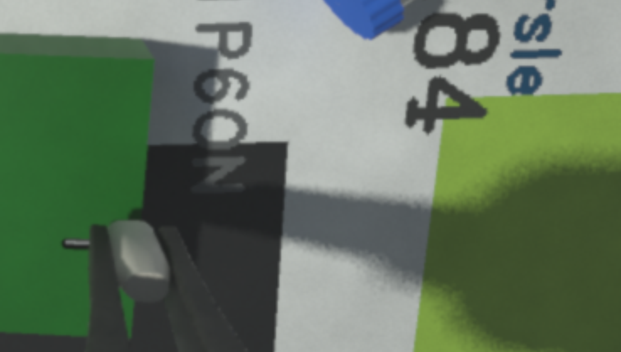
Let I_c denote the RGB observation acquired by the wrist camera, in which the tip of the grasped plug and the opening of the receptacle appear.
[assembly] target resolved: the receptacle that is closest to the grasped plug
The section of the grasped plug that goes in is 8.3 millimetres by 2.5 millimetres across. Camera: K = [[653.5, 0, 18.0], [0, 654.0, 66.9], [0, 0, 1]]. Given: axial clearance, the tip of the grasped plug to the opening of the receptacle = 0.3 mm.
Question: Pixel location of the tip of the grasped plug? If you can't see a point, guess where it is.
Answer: (125, 225)
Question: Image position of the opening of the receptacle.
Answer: (78, 244)
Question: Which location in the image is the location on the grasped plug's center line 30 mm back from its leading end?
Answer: (144, 281)
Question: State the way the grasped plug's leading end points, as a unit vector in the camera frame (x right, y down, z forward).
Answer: [0.03, -0.15, 0.99]
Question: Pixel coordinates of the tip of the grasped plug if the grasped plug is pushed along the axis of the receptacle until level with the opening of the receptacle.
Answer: (125, 224)
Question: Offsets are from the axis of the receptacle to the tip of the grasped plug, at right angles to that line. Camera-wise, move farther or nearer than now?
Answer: Farther
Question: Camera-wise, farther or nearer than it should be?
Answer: Nearer
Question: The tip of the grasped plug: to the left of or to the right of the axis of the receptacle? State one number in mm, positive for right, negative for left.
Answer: 12.3
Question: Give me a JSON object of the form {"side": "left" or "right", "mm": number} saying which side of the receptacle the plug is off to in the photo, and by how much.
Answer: {"side": "right", "mm": 12.3}
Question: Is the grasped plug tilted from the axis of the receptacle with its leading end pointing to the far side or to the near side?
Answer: far side
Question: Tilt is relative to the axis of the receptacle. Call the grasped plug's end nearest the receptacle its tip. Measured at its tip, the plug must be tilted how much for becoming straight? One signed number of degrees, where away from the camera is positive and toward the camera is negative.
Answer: -6°
